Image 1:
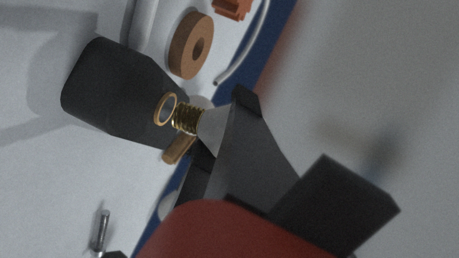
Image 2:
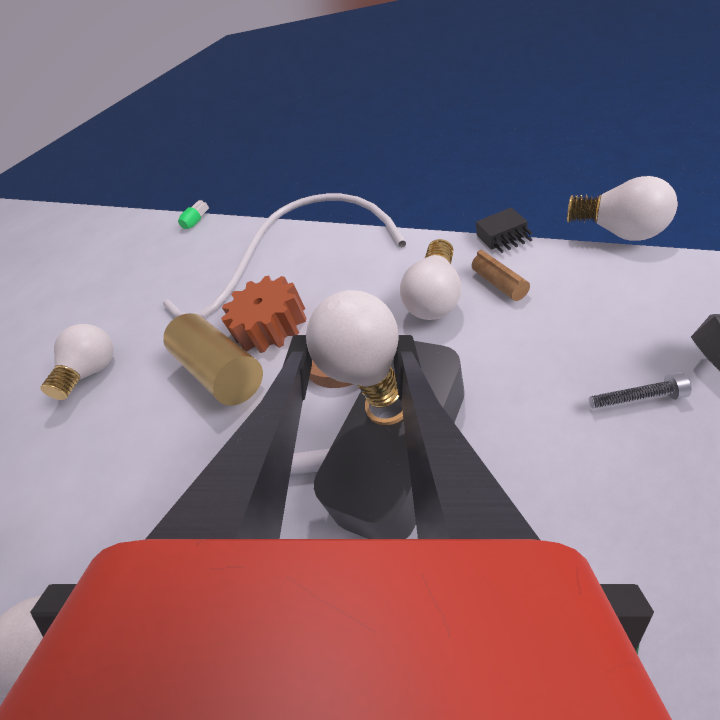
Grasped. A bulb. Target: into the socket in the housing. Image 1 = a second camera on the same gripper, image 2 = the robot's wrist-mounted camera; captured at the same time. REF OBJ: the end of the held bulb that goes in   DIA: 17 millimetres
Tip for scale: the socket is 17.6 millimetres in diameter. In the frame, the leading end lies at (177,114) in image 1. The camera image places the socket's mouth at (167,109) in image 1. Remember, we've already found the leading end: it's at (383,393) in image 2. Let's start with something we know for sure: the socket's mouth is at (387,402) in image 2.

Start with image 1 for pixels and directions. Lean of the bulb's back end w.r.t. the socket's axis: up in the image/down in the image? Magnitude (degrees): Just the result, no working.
Up, 6 degrees
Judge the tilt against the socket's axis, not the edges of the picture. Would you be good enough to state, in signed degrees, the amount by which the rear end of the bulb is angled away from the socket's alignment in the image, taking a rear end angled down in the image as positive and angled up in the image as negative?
-6°
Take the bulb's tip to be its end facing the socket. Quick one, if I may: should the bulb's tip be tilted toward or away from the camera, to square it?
Toward
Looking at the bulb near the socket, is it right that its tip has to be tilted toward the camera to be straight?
Yes
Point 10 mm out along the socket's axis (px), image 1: (181,116)
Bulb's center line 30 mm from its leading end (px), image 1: (224,130)
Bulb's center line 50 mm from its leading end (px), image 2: (340,315)
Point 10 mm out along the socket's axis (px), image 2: (382,389)
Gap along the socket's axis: 7 mm
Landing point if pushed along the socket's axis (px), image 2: (387,402)
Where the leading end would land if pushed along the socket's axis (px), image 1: (167,109)
